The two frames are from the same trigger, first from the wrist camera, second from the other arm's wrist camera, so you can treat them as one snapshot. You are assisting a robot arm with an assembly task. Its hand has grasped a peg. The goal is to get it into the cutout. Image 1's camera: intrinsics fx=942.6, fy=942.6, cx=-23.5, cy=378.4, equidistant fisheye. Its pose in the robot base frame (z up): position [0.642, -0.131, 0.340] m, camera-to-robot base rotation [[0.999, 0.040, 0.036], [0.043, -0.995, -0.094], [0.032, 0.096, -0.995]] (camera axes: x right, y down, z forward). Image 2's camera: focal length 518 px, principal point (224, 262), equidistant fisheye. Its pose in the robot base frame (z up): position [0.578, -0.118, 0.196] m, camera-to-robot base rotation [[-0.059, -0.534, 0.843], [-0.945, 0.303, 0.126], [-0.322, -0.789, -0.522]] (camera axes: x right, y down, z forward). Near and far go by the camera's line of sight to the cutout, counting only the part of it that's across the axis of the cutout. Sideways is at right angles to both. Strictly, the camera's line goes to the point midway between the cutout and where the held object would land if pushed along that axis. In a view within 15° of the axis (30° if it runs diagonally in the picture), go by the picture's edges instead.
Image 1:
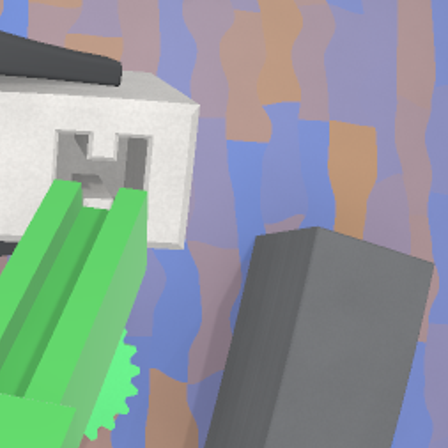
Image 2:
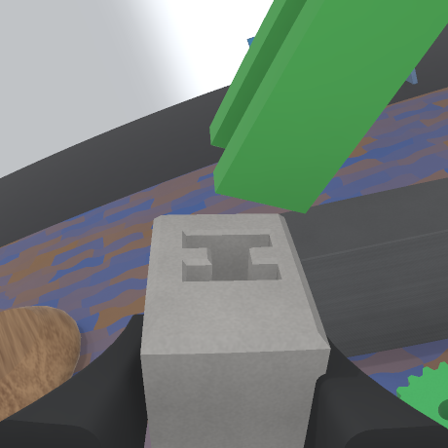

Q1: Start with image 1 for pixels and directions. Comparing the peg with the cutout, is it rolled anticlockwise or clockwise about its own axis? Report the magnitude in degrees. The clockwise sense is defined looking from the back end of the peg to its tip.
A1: anticlockwise, 5°

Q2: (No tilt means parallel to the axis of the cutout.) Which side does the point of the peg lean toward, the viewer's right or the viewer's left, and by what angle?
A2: The viewer's right, 28°

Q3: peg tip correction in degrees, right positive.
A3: -28

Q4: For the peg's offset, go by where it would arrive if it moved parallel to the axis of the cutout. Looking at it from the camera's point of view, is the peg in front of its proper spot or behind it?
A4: behind

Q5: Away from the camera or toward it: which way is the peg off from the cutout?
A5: away

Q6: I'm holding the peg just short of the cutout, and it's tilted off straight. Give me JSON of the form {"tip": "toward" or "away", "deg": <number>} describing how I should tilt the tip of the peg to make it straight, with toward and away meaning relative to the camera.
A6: {"tip": "away", "deg": 6}

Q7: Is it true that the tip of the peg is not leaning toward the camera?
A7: No

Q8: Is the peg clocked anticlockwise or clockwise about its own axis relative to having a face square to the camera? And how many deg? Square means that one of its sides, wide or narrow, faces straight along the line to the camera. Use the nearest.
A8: anticlockwise, 21°

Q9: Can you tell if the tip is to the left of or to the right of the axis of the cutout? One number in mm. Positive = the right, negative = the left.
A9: -4.0

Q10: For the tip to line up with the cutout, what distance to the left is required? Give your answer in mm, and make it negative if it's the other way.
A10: -4.0
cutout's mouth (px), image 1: (100, 180)
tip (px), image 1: (102, 223)
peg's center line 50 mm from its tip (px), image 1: (22, 394)
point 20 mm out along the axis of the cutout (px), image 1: (114, 204)
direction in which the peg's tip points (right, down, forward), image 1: [0.35, -0.67, 0.66]
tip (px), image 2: (255, 170)
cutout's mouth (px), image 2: (231, 252)
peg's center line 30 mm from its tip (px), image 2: (330, 48)
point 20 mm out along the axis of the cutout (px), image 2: (234, 167)
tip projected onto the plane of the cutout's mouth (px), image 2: (250, 257)
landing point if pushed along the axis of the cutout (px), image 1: (89, 197)
